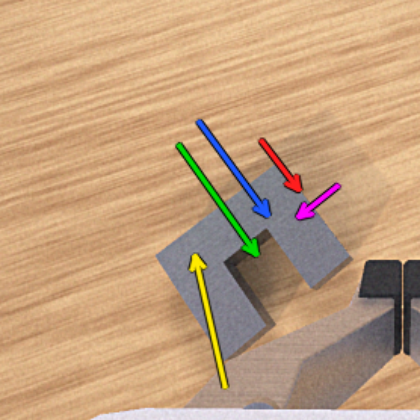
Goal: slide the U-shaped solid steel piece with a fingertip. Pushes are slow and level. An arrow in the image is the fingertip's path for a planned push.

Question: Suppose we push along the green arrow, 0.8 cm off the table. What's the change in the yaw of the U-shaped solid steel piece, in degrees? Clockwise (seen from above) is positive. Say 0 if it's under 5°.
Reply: 0
